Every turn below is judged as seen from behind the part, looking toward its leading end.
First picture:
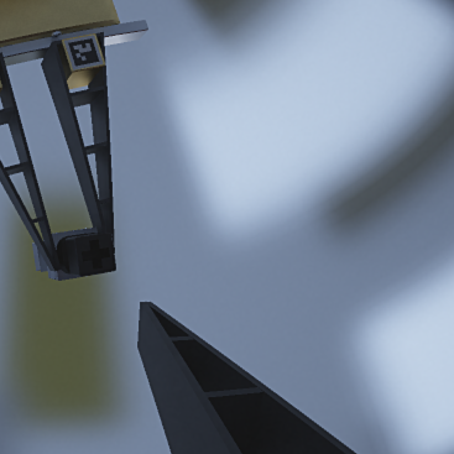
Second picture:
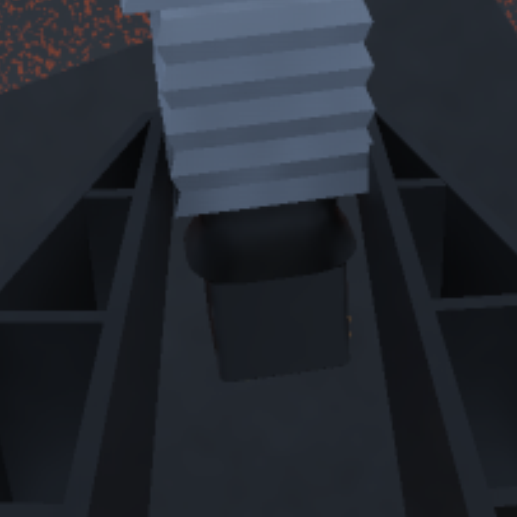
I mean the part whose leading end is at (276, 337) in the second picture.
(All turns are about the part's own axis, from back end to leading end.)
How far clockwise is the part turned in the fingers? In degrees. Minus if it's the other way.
-7

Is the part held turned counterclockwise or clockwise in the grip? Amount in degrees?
Counterclockwise, 7 degrees

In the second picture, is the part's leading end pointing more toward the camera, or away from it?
Away
